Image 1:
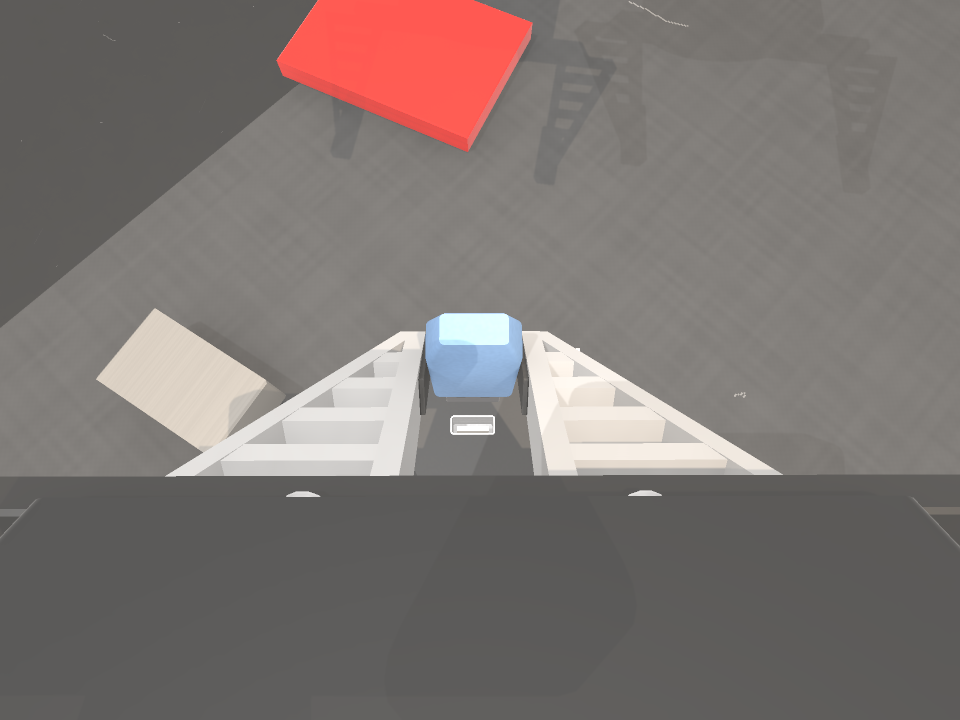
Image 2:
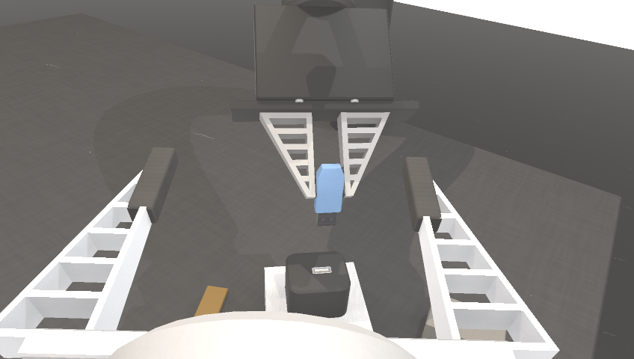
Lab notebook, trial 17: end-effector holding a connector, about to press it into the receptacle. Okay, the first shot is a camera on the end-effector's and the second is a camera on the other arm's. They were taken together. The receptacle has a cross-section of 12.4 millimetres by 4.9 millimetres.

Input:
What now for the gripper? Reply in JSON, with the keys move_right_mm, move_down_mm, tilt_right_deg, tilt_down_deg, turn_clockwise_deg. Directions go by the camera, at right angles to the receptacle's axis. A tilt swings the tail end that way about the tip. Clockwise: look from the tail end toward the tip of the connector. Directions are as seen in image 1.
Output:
{"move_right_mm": 0.0, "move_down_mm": 0.0, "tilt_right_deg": 0, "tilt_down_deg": 0, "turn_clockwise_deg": 0}
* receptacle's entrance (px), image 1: [472, 425]
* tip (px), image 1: [472, 392]
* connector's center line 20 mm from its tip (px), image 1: [473, 369]
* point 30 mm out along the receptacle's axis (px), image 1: [472, 403]
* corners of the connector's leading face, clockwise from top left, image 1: [446, 383], [498, 383], [499, 402], [446, 402]
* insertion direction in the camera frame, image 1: [0.00, 0.27, 0.96]
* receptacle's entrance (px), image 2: [321, 270]
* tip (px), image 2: [326, 223]
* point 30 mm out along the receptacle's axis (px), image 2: [324, 237]
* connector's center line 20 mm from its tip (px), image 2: [328, 198]
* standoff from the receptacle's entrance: 42.0 mm
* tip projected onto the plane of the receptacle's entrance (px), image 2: [321, 270]
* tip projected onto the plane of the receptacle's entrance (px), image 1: [472, 425]
